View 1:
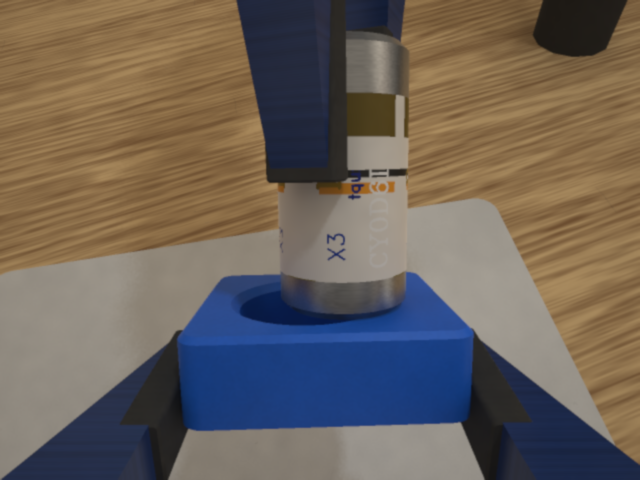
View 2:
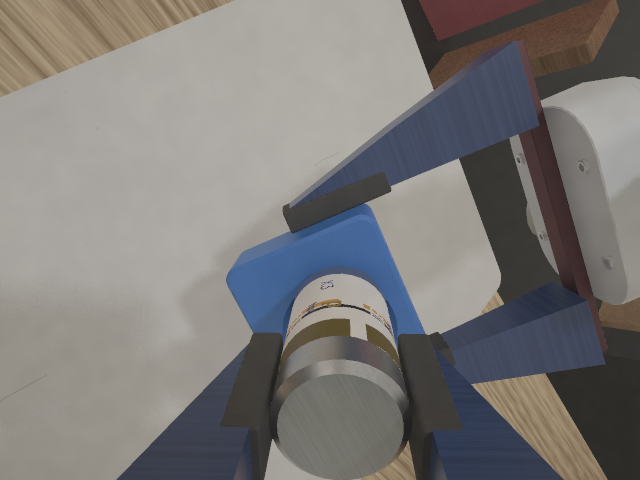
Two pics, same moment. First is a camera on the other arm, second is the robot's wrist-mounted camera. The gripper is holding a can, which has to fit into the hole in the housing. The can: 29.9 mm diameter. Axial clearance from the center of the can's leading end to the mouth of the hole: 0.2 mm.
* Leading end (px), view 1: [343, 301]
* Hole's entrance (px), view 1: [308, 298]
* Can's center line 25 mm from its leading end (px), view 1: [342, 198]
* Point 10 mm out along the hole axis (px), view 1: [307, 259]
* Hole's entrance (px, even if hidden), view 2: [339, 332]
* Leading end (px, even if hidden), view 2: [339, 307]
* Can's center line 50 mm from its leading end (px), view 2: [339, 403]
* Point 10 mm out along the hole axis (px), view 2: [339, 347]
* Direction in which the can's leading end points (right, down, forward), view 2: [0.04, -0.29, 0.96]
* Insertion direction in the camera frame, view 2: [0.04, -0.29, 0.96]
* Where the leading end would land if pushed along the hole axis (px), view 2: [339, 306]
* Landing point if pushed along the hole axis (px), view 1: [343, 302]
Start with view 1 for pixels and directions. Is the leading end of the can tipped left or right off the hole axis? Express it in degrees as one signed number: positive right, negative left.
0
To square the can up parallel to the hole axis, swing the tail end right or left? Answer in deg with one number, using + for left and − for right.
0
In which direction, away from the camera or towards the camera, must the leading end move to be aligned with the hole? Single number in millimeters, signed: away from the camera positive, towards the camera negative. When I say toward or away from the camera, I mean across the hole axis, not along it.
3.4
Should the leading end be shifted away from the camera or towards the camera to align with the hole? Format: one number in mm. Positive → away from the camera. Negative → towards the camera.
3.4
